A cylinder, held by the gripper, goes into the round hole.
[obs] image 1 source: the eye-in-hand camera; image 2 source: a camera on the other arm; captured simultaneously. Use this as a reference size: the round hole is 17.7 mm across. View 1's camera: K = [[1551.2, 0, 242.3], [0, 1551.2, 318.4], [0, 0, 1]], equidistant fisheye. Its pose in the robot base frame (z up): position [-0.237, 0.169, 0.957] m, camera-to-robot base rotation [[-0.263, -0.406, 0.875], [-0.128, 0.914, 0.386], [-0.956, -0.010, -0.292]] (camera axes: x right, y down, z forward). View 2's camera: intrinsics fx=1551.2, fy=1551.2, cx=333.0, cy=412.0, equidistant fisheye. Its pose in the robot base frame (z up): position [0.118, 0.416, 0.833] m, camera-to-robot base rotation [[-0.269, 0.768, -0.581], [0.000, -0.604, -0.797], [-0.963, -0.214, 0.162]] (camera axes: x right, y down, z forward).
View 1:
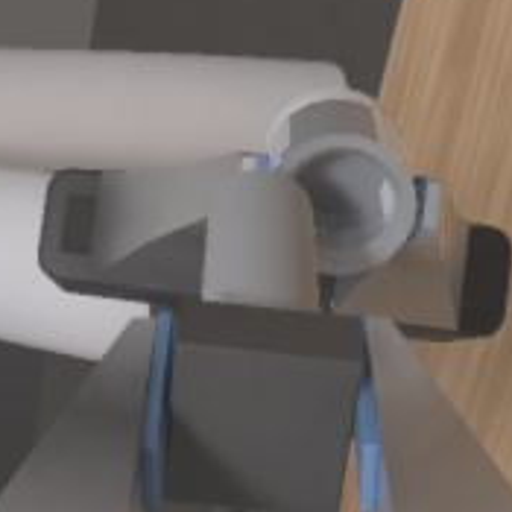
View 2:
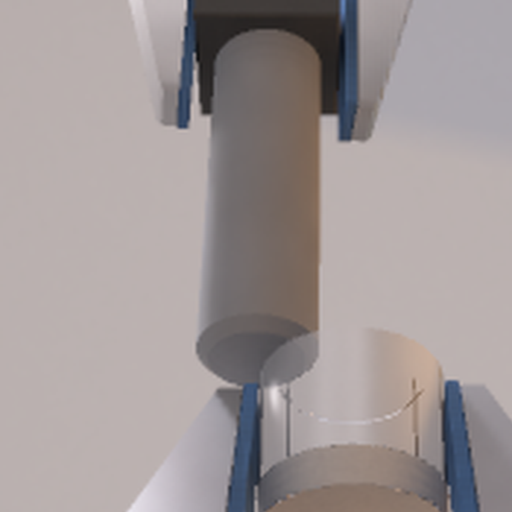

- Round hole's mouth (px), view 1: [340, 205]
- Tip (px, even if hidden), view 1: [260, 212]
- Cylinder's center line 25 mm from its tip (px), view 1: [260, 277]
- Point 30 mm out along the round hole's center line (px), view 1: [349, 283]
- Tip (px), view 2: [257, 360]
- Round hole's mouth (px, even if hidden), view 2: [351, 381]
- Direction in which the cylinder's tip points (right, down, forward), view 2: [0.00, 0.84, -0.55]
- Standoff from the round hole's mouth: 1.8 mm
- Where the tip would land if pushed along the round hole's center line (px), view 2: [256, 371]
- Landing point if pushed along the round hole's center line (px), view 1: [260, 208]

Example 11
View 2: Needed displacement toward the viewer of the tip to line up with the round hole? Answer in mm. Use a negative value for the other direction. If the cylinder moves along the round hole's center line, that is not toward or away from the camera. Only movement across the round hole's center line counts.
-2.0

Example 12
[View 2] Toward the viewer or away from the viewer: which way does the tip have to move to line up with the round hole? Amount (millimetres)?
Away, 2.0 mm

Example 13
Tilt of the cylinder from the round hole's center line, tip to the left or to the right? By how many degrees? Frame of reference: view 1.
0°

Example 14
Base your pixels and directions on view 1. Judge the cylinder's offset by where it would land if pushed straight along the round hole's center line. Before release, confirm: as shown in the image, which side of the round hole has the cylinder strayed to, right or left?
Left
